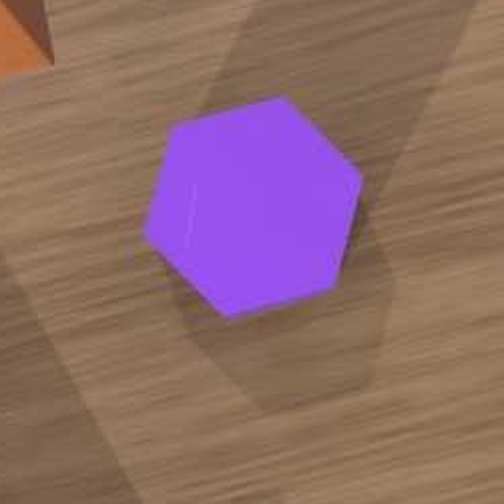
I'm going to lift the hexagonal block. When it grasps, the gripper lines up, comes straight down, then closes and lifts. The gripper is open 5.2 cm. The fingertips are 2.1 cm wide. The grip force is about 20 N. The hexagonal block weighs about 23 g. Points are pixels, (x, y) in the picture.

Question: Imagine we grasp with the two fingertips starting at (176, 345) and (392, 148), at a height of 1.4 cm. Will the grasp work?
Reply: Yes
